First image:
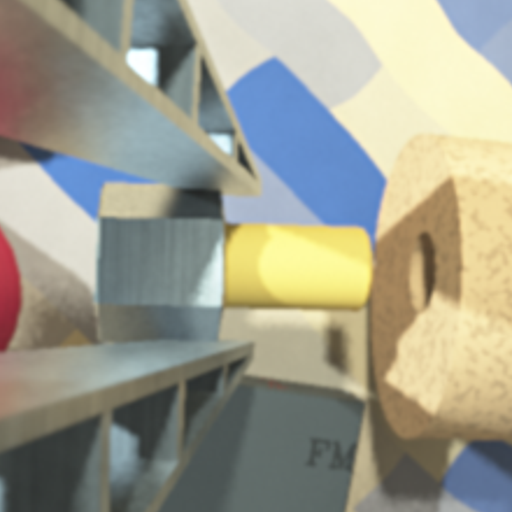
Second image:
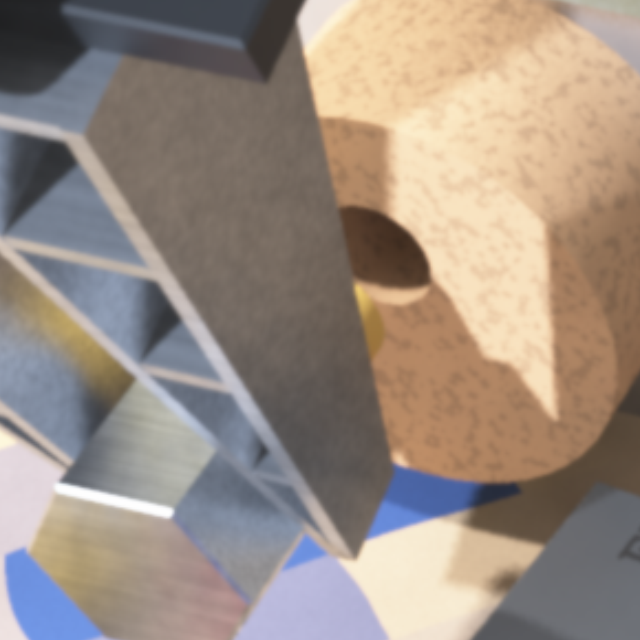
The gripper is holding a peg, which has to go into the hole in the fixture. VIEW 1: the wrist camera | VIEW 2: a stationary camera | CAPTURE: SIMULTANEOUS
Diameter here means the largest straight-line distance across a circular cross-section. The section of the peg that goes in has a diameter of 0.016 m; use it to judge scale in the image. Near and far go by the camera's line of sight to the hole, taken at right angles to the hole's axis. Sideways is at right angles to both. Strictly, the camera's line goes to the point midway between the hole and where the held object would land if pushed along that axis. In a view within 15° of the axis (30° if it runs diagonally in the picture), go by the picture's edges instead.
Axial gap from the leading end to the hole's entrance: 1.21 cm
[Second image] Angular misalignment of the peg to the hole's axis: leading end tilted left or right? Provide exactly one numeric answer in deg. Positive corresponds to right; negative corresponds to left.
-1
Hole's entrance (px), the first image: (422, 272)
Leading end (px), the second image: (330, 309)
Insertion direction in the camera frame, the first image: [0.99, 0.04, 0.09]
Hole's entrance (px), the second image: (374, 255)
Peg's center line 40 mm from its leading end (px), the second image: (176, 522)
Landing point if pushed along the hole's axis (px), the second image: (374, 251)
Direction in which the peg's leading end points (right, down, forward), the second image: [0.30, -0.66, 0.68]
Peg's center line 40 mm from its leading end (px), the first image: (151, 263)
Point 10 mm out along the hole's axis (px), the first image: (372, 270)
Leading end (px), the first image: (363, 269)
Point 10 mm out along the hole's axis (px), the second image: (338, 303)
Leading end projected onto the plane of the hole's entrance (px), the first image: (423, 273)
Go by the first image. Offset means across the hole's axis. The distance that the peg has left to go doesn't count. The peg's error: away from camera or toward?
Toward the camera.
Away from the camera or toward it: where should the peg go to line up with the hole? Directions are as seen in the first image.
Away from it
